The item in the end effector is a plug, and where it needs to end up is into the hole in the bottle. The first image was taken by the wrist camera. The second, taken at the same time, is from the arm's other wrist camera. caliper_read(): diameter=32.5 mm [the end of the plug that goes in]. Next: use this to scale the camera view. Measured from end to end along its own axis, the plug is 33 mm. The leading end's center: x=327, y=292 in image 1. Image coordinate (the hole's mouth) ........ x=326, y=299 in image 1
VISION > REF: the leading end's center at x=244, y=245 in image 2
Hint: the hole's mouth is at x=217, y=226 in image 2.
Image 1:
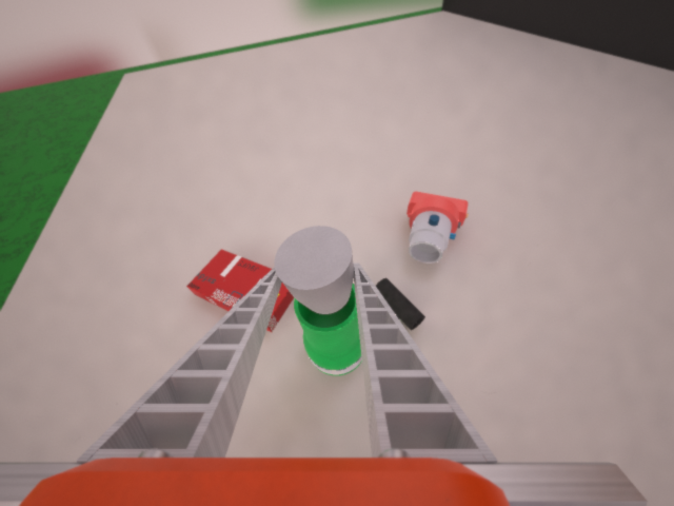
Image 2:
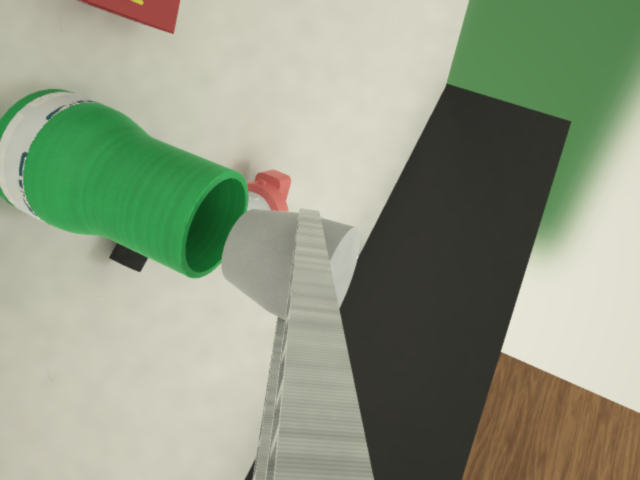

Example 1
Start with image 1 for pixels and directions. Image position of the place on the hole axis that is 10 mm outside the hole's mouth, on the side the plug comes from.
x=324, y=291
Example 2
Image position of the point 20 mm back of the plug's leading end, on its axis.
x=319, y=271
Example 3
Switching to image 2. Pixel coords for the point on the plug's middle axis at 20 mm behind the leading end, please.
x=299, y=266
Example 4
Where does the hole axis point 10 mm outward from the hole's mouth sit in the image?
x=243, y=237
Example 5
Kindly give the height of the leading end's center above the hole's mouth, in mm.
11.3
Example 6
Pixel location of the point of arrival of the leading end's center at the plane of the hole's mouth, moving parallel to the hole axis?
x=215, y=232
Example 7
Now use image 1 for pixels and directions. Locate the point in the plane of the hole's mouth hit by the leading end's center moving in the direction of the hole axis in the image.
x=329, y=302
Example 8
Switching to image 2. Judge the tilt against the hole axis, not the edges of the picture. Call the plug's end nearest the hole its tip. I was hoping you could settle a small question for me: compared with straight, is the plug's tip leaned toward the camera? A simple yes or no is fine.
No
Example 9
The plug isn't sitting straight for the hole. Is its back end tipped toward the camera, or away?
Toward
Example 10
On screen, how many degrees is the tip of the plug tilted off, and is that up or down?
3°, down
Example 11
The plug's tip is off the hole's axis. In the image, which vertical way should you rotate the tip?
Up
